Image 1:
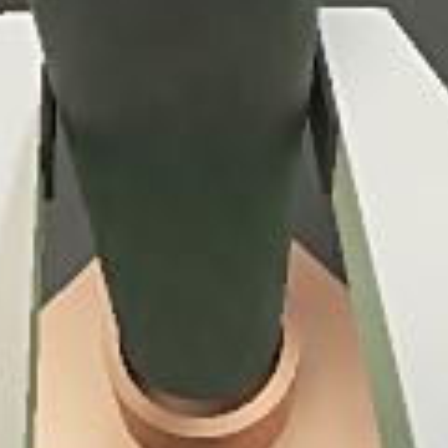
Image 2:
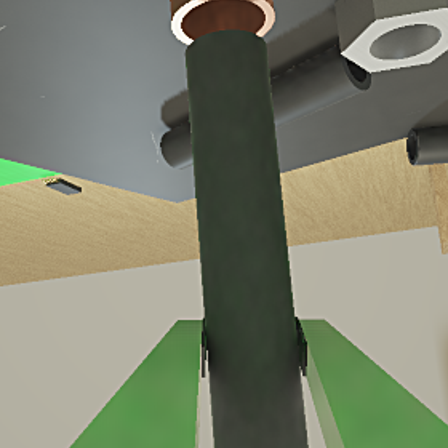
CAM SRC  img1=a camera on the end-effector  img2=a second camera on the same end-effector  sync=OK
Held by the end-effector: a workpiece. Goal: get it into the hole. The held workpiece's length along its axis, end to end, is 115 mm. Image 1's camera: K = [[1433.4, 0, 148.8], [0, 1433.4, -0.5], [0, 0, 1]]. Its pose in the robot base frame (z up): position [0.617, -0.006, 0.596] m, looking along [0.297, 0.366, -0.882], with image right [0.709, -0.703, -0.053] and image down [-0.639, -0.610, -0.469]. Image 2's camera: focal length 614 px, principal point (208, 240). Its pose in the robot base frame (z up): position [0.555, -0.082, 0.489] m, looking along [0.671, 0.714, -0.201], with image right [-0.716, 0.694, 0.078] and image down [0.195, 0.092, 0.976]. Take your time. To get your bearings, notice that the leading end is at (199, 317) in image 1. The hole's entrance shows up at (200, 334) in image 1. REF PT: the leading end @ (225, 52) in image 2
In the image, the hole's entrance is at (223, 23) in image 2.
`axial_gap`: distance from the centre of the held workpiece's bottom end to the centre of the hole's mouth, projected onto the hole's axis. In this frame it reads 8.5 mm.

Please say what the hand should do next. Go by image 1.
It's lined up and straight, so guide it straight in.
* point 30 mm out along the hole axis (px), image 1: (195, 268)
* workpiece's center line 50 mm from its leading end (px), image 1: (189, 187)
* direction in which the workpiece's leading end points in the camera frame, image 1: [0.05, 0.46, 0.89]
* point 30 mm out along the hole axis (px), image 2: (232, 128)
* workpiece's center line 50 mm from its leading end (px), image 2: (242, 235)
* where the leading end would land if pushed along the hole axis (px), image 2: (223, 23)
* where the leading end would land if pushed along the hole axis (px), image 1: (200, 334)
